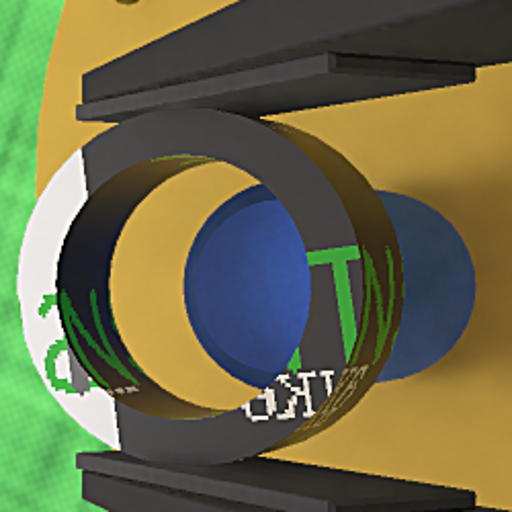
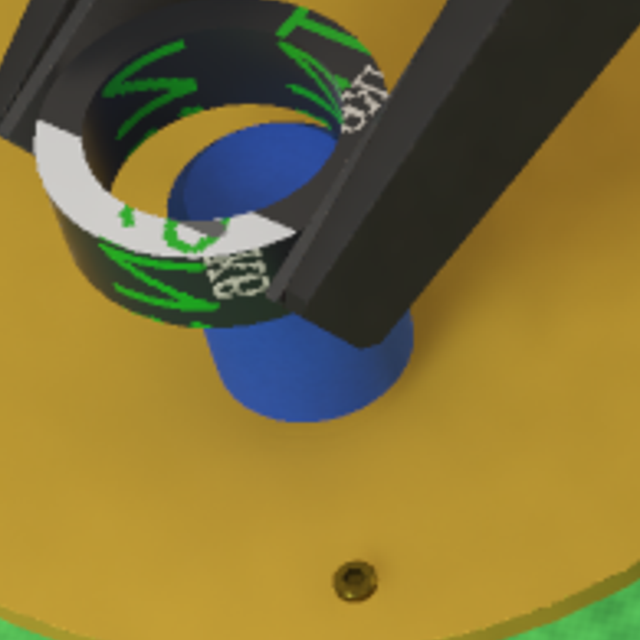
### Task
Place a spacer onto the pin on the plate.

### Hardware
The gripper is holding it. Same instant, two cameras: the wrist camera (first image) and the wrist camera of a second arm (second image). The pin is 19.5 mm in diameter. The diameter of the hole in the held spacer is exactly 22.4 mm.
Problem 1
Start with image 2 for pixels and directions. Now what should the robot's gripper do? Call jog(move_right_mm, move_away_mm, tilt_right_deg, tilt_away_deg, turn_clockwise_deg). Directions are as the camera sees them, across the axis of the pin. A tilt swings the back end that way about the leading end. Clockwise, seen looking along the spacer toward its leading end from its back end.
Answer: jog(3.2, 2.2, 0, 1, 0)
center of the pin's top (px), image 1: [278, 286]
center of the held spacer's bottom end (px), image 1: [225, 285]
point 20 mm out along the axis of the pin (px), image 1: [179, 286]
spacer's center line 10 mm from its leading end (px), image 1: [176, 287]
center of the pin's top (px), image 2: [269, 186]
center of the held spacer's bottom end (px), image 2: [235, 197]
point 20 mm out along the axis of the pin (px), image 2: [226, 33]
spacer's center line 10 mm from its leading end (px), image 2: [213, 123]
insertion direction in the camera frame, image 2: [0.00, 0.58, 0.81]
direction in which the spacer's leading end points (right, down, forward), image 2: [-0.01, 0.58, 0.82]
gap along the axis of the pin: 2.2 mm
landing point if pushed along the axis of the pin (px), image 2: [239, 212]
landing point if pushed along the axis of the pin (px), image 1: [235, 285]
